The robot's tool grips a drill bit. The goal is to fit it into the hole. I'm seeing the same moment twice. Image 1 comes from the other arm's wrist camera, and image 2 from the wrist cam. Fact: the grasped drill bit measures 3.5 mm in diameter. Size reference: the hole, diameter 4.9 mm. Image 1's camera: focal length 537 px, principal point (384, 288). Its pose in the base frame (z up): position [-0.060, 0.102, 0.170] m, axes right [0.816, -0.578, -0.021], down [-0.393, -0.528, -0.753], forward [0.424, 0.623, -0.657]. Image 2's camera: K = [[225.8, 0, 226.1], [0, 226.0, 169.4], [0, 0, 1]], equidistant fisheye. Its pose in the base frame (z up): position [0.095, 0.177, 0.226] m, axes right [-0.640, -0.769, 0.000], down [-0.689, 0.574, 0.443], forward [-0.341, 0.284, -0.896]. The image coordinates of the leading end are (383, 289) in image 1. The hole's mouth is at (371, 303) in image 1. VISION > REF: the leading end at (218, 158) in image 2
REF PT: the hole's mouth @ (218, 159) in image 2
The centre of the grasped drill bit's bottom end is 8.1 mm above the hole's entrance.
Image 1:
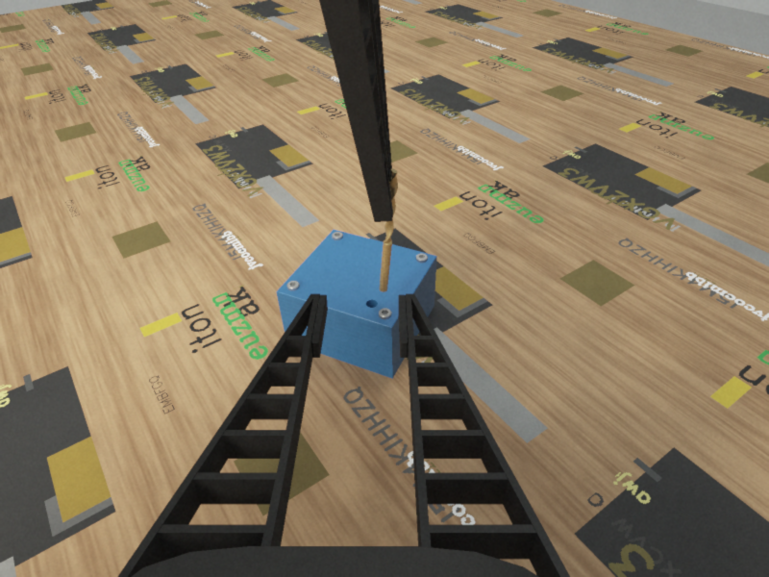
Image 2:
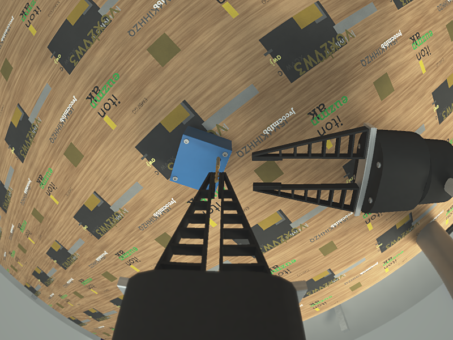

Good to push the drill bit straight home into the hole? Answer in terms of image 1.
No. Tilt the drill bit's rear end 5° left, pivoting on its leading end. Shift the drill bit 5 mm left and 1 mm away from the camera. Then push it straight in.
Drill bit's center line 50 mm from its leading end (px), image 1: (393, 184)
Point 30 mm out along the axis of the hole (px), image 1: (368, 246)
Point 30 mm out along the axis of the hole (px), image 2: (217, 173)
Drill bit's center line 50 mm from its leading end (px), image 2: (216, 178)
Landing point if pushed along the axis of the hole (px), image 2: (218, 155)
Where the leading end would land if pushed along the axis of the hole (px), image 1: (383, 304)
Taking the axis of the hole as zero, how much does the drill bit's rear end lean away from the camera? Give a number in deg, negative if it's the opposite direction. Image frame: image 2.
-5
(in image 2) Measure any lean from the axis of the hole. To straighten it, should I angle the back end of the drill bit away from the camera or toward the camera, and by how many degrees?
Away from the camera, 5 degrees
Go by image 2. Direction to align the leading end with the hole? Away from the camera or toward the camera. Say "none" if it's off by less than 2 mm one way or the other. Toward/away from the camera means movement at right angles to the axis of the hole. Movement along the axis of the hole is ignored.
Away
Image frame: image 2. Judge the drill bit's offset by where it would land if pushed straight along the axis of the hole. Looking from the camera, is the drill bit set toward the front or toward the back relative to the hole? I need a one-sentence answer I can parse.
It is set toward the front.
